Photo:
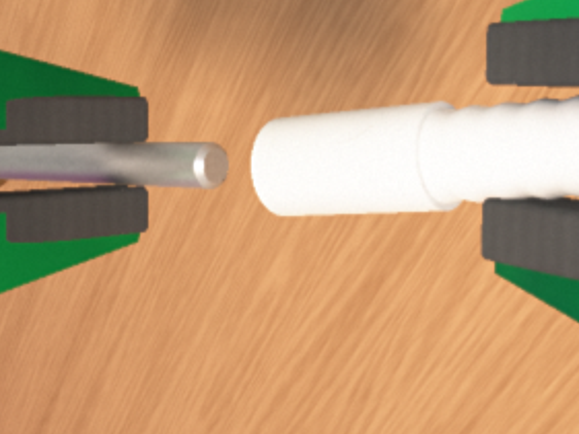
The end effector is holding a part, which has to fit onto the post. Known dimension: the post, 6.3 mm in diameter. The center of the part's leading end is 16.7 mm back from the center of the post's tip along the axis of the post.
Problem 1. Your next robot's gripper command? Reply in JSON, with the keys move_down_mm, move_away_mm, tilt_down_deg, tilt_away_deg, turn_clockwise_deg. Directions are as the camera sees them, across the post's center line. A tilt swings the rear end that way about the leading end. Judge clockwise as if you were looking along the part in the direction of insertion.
{"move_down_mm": 0.1, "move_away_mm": 5.1, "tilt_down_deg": 4, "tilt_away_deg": -2, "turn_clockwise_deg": 0}
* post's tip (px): x=216, y=165
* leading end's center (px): x=282, y=166
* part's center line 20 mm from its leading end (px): x=422, y=157
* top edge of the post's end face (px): x=216, y=148
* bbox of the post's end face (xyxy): [203, 148, 228, 183]
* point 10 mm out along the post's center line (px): x=270, y=167
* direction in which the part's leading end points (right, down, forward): [-0.83, 0.09, 0.55]
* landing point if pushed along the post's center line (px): x=187, y=164
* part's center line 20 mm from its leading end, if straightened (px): x=419, y=170
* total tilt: 5°
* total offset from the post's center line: 5.1 mm
